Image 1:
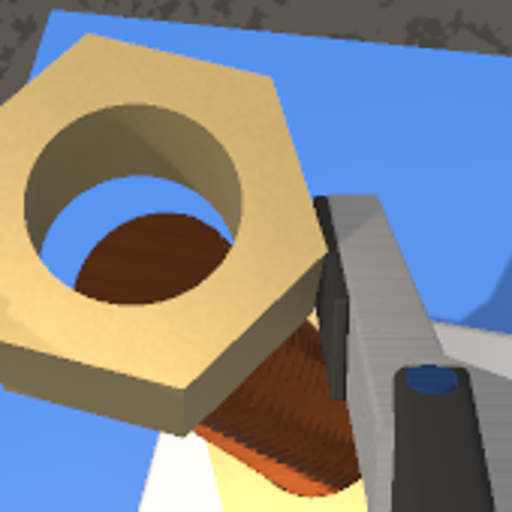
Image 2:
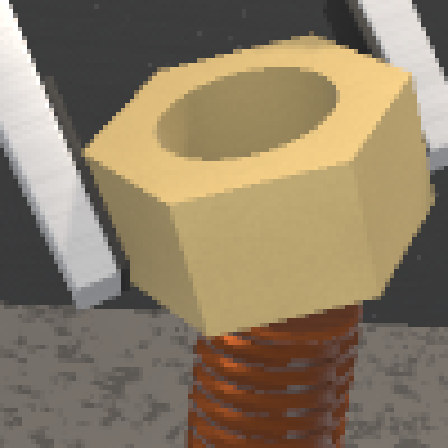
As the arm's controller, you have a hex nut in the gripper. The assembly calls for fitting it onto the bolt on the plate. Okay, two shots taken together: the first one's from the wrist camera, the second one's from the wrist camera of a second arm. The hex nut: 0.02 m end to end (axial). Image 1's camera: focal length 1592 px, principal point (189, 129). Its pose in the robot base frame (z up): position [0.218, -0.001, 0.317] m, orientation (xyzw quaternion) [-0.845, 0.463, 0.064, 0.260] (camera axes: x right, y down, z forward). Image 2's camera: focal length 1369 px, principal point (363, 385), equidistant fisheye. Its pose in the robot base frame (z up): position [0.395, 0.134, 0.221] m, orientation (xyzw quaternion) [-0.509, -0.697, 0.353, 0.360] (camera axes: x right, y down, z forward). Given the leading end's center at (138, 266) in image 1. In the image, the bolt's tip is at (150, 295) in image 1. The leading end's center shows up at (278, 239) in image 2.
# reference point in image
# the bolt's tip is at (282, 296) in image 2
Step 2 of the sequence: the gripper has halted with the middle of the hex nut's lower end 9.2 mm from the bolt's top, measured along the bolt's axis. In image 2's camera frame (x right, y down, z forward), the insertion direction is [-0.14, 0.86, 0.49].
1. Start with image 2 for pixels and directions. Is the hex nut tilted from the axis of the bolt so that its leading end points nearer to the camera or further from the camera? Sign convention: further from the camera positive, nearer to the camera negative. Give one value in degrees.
10
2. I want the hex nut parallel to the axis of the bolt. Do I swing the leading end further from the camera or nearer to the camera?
nearer
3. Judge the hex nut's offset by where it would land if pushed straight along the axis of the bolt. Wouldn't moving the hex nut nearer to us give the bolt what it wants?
No
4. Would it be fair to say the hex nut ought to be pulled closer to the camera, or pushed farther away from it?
pushed
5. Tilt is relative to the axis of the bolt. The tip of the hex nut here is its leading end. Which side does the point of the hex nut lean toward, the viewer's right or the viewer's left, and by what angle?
The viewer's right, 18°
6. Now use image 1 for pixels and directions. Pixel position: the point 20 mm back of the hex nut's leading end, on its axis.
(133, 203)
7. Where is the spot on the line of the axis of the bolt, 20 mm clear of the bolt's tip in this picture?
(87, 245)
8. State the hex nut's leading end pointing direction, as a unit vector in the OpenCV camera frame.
[0.00, 0.43, 0.90]
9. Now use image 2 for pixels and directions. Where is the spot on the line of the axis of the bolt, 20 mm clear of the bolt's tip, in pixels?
(299, 165)
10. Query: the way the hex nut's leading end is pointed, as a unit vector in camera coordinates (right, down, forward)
[0.17, 0.76, 0.63]
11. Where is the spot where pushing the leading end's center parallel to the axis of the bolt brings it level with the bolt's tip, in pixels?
(270, 299)
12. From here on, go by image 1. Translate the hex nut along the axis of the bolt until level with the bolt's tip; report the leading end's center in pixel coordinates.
(165, 288)
